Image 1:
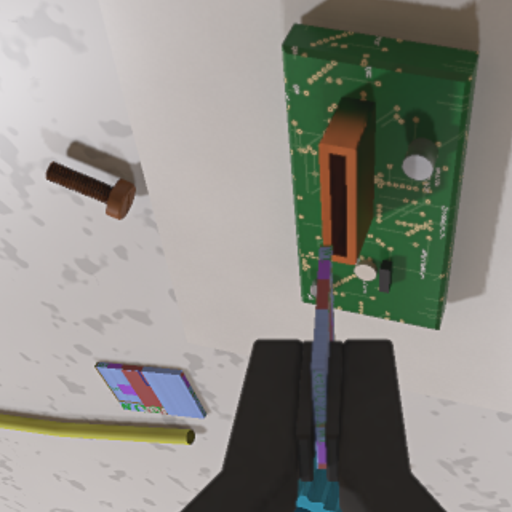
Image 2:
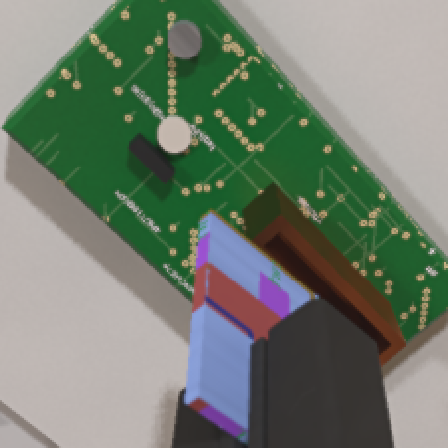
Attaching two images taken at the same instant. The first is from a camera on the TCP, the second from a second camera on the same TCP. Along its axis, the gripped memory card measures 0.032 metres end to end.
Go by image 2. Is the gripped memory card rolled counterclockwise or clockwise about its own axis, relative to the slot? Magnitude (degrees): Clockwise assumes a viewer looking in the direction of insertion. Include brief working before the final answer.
Across its leading end, its midline runs from [266, 271] to [277, 262]
Matched to the slot, that would run from [266, 271] to [278, 262]
So it's rolled about 2° counterclockwise
=> Counterclockwise, 2°
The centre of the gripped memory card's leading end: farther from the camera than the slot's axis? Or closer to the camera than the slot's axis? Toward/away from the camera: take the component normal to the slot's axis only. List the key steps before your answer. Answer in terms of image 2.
Image 2: leading end at [272, 267], slot at [329, 296]
Image 1: leading end at [327, 295], slot at [338, 208]
Let g be the gap along the axis, d the offset away from image 2's camera, and s the offset to the right in image 2
s ≈ -6.7 mm
In image 2 it looks -5.9 mm out along the axis: 0.44 g + 0.9 d + 0.05 s = -5.9
In image 1 it looks 15.8 mm out along the axis: 0.71 g - 0.69 d - 0.14 s = 15.8
Solving: g = 10.1 mm, d = -11.1 mm
=> Closer
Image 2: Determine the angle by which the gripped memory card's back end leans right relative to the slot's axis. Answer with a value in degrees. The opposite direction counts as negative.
-8
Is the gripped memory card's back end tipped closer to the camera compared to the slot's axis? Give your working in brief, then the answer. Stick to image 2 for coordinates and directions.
Leading end at [272, 267]
10 mm back along its center line: [271, 318]
If it were straight, that would be at [278, 299]
The difference has a component of 18.8 px farther from the camera
At about 7.32 px/mm, that's 18.8 / 7.32 = 2.6 mm
Its back end leans asin(2.6 / 10) = 15° that way, so its leading end points closer to the camera
=> No
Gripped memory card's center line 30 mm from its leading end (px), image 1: [321, 413]
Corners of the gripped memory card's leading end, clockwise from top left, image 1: [319, 244], [331, 244], [335, 342], [324, 342]
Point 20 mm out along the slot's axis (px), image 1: [306, 286]
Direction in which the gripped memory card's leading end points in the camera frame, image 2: [0.00, -0.75, 0.67]
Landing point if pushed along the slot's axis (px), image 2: [266, 238]
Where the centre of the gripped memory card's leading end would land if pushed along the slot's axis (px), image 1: [342, 258]
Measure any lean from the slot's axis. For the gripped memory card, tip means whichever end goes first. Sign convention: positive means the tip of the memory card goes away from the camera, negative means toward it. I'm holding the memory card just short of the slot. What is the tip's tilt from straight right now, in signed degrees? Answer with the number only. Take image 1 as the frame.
13
